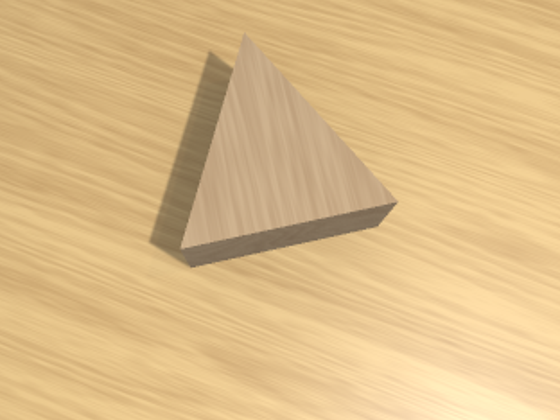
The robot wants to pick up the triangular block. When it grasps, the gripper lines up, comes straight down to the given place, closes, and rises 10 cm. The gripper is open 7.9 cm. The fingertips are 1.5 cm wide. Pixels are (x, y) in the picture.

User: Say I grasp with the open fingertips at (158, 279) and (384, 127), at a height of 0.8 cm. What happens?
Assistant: It's held firmly, and lifts cleanly.
